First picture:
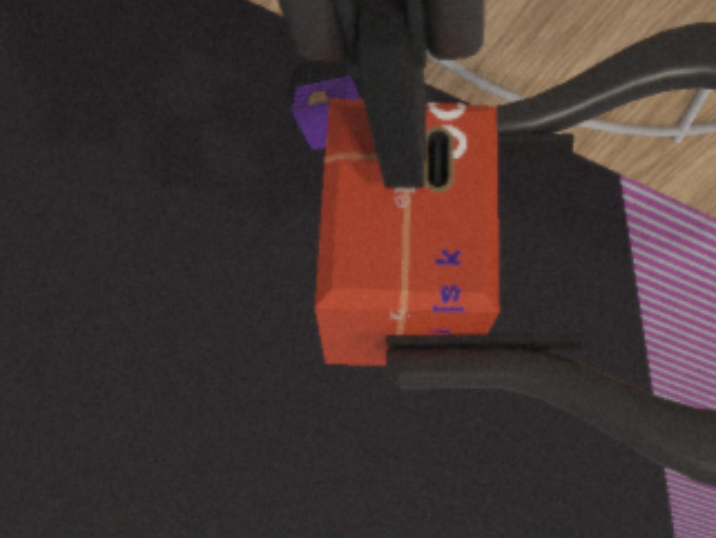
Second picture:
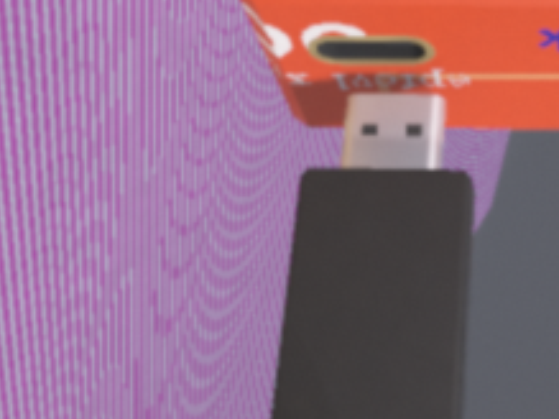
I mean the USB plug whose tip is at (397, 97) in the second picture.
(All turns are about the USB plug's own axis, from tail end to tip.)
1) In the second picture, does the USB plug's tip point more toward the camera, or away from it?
Away
